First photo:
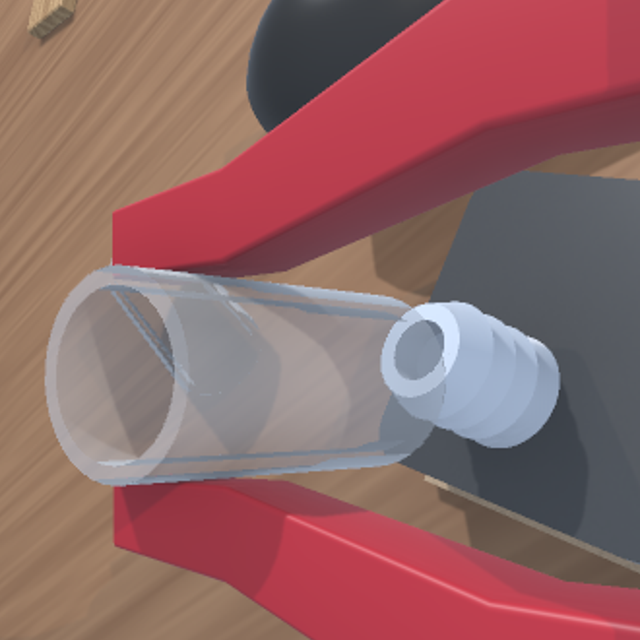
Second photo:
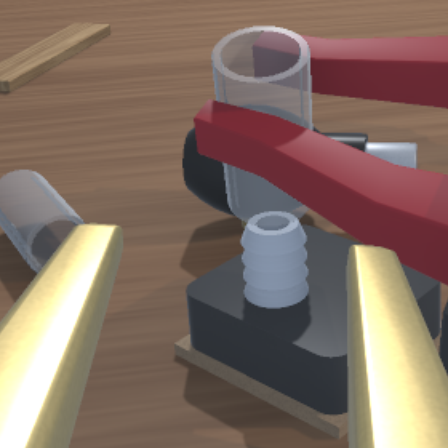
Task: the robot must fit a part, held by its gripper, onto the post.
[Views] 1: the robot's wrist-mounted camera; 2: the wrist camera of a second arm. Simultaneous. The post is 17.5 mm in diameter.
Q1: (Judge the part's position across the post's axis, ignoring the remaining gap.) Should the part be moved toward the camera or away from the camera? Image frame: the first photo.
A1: away from the camera
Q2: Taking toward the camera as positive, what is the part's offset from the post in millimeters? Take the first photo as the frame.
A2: 6.9 mm
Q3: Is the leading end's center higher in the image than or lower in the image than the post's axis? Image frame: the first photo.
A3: lower
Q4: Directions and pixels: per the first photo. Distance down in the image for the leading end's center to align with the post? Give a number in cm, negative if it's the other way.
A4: -0.63
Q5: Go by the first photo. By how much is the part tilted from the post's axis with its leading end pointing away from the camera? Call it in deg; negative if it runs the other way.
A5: 13.1
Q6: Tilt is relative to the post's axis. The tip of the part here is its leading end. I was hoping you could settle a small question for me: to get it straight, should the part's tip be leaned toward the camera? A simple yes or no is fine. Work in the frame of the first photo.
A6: Yes
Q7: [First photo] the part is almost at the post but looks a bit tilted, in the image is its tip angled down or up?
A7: its tip is angled up.
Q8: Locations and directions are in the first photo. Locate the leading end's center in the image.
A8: (371, 380)
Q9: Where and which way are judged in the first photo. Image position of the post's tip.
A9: (418, 350)
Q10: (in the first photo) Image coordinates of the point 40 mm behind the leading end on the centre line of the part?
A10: (137, 375)
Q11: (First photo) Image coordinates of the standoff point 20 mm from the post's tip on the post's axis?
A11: (317, 302)
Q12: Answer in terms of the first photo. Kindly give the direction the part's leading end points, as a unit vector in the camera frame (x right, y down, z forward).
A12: [0.72, 0.01, 0.69]
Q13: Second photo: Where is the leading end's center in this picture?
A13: (271, 196)
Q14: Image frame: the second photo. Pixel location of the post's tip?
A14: (272, 222)
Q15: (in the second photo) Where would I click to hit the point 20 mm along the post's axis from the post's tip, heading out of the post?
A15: (268, 152)
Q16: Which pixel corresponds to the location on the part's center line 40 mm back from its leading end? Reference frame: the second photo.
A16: (261, 65)
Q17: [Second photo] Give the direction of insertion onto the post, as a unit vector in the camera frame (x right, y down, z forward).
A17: [0.04, 0.94, 0.35]
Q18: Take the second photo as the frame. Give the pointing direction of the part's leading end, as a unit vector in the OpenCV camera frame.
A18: [0.03, 0.78, 0.62]
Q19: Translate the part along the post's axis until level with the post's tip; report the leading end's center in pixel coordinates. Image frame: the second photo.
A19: (273, 239)
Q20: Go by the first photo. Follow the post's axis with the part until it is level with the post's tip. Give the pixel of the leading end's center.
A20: (433, 407)
